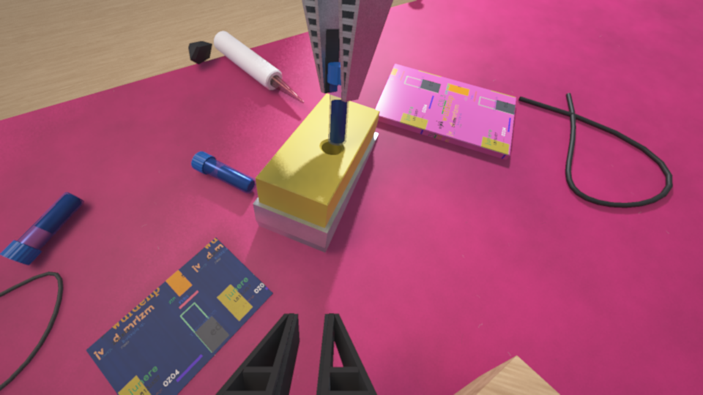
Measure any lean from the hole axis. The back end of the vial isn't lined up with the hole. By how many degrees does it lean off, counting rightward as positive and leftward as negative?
-4°
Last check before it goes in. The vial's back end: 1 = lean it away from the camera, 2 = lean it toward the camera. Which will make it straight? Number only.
2
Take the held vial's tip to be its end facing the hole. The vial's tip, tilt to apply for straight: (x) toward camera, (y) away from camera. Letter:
y
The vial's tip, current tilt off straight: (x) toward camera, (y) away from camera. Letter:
x
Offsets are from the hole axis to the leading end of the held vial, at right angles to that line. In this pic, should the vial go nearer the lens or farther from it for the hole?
Nearer
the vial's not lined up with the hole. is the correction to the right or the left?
to the left
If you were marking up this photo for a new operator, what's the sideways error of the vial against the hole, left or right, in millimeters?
Right, 3 mm
